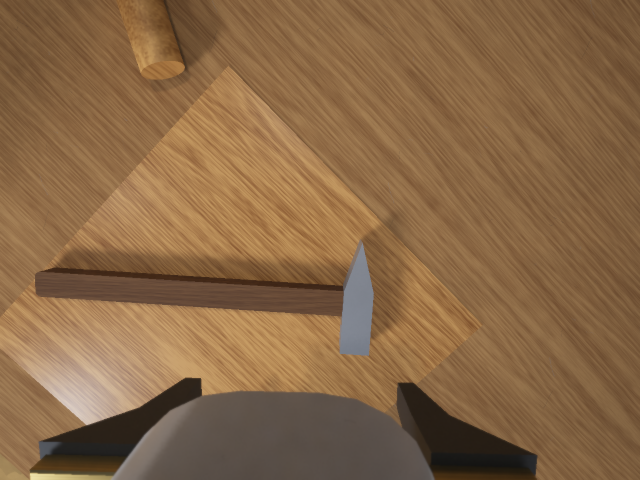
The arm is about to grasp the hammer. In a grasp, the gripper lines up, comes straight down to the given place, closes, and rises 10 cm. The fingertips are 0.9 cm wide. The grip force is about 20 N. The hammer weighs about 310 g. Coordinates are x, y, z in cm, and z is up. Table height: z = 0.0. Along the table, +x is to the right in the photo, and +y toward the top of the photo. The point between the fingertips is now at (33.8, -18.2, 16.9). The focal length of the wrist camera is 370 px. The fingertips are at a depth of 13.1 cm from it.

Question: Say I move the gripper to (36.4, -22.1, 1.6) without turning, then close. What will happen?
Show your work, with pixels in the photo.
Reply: Open fingertips: (304, 332) and (394, 334)
Their height above the table: 1.6 cm
Way in: clear.
The fingers overlap it by 0.6 cm from their tips.
Width at the pads: 2.2 cm
Once gripped, the pads press on it head-on.
Weight: about 310 g
Center of mass: (330, 304), 2.9 cm horizontally from the middle of where it's gripped
The pads can hold that.
Answer: It's held firmly, and lifts cleanly.

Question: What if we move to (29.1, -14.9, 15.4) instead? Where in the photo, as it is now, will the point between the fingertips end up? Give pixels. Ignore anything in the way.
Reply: (178, 287)

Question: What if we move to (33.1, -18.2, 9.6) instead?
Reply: (296, 320)

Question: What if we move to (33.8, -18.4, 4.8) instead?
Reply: (313, 298)

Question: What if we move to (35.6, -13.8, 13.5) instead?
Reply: (345, 253)
